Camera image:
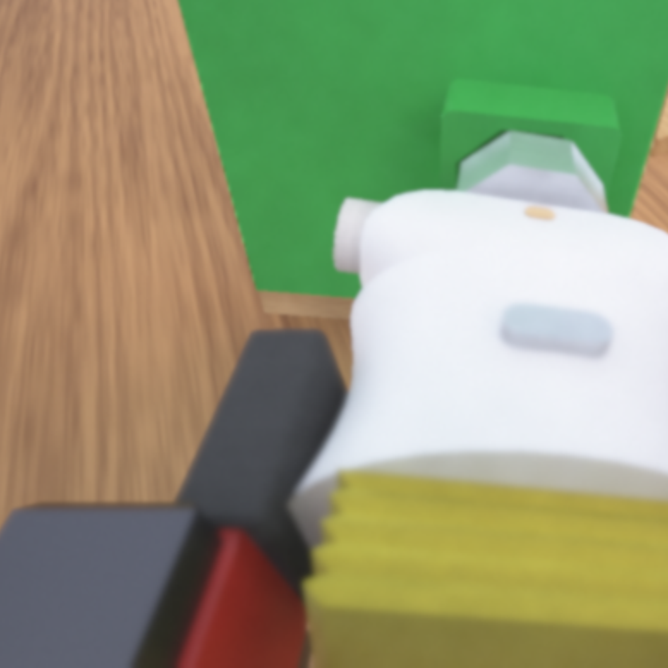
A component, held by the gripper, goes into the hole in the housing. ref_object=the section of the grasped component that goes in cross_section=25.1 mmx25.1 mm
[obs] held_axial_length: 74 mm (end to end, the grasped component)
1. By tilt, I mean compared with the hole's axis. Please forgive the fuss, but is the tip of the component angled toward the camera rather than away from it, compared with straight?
No
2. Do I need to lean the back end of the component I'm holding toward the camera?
No.
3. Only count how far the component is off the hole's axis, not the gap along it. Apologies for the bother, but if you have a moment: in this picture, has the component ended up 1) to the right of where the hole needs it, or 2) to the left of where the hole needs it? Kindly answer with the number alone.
1
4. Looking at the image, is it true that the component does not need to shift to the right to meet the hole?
Yes
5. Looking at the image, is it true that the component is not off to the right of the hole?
No
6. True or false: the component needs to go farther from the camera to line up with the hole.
True
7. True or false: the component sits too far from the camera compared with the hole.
False
